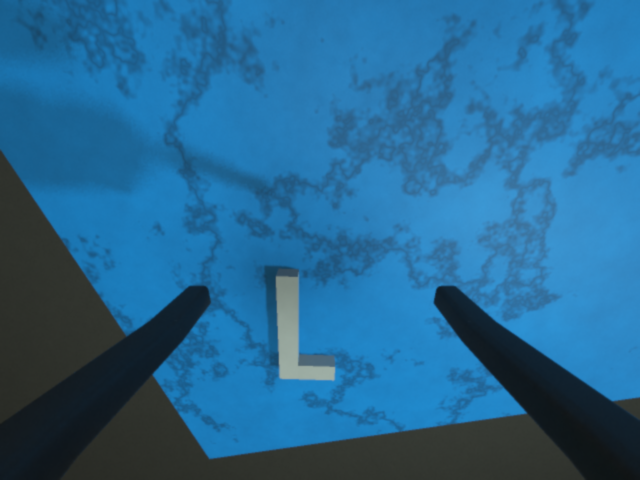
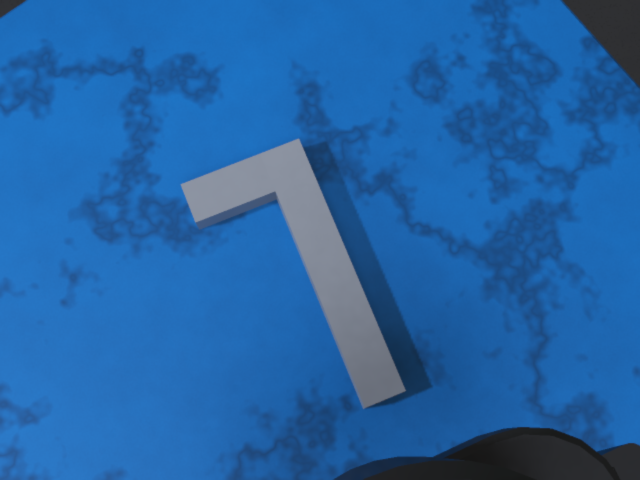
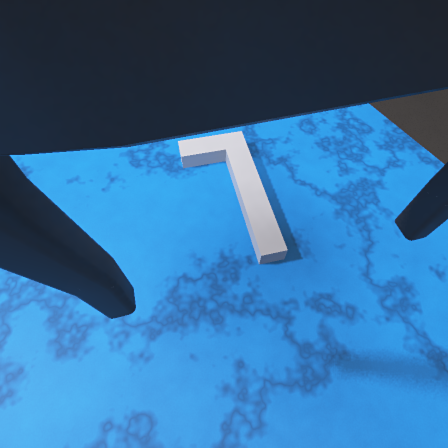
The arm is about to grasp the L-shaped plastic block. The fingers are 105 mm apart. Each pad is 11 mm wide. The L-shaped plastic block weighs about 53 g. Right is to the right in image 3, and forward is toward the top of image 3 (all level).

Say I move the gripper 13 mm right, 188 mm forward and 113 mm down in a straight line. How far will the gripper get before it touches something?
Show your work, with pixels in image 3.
Path of the gripper's tip: (276, 261) to (255, 139)
Height above the table: 120 mm to 7 mm
After 203 mm, a finger hits the L-shaped plastic block at (201, 150).
Answer: About 203 mm
